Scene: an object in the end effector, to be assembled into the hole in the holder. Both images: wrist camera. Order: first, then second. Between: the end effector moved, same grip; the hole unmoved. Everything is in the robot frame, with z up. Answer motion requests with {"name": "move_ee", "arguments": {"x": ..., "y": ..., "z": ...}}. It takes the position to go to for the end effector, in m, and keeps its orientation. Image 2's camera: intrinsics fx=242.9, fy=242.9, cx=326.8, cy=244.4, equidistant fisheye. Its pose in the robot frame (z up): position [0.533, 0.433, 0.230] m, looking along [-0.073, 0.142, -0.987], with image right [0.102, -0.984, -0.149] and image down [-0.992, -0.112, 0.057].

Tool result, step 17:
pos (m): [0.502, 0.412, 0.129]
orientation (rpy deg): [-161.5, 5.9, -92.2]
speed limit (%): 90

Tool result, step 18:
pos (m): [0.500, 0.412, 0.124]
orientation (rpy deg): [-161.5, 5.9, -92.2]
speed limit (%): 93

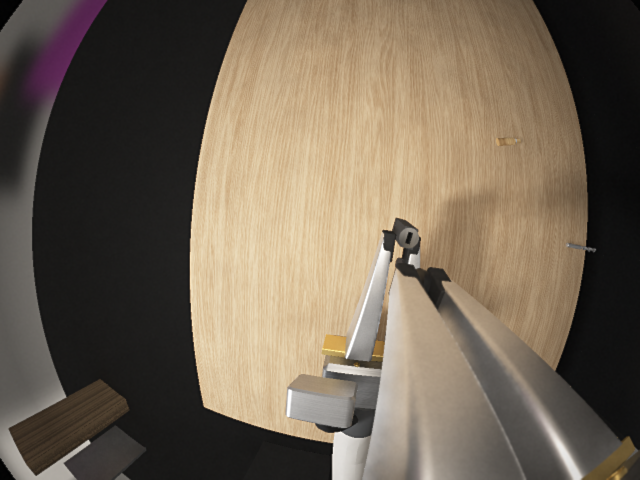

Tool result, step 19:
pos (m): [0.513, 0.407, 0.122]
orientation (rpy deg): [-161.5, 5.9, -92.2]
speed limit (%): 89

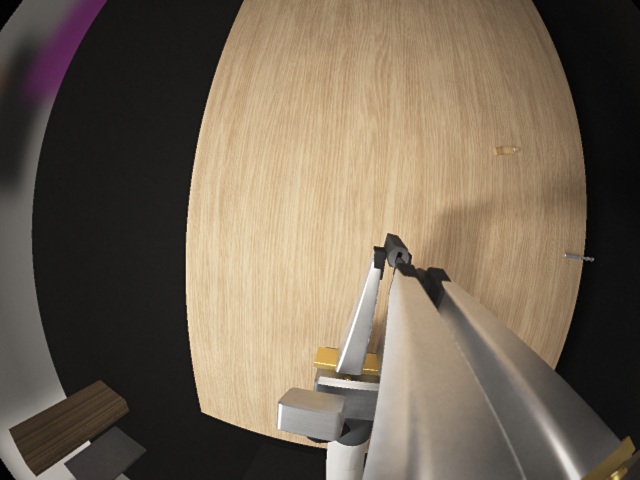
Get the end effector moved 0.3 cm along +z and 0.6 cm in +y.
{"name": "move_ee", "arguments": {"x": 0.513, "y": 0.413, "z": 0.125}}
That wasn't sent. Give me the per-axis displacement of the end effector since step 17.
[0.011, -0.005, -0.007]
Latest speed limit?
89%
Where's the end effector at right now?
[0.513, 0.407, 0.122]
